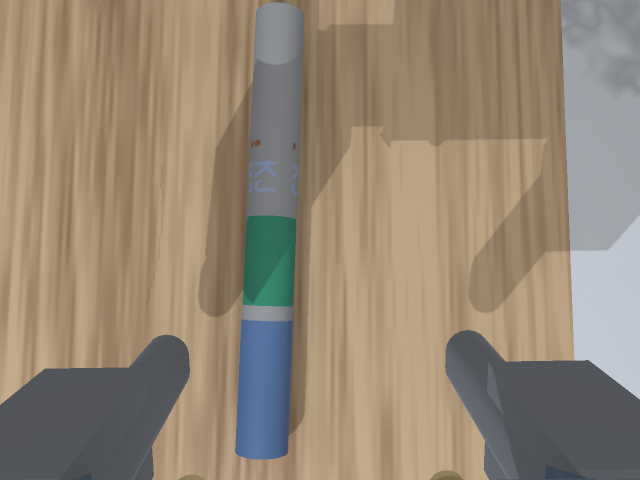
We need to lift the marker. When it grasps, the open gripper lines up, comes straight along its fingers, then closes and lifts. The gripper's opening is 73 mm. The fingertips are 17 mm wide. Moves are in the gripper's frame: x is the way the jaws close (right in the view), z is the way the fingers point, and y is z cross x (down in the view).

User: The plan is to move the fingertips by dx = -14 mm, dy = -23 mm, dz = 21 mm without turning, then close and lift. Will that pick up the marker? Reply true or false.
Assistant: true

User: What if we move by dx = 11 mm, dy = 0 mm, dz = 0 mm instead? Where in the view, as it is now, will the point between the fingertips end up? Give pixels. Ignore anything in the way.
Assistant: [356, 359]

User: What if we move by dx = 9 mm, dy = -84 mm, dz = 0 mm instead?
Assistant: [347, 51]
